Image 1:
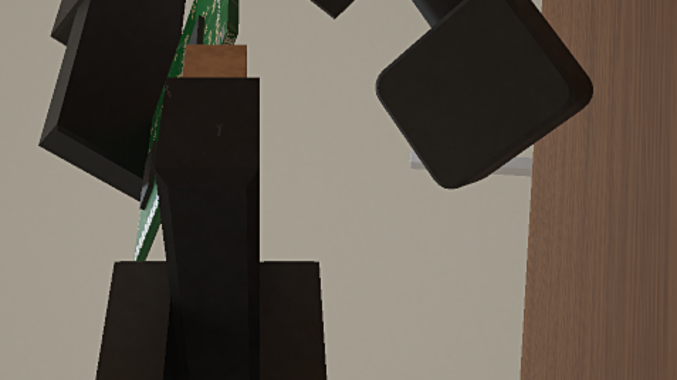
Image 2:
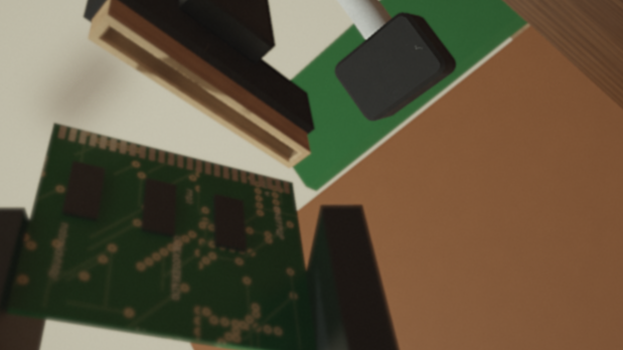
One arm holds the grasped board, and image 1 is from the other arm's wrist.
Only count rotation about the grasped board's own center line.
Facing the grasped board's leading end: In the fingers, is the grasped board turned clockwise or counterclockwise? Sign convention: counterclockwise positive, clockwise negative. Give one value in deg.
20
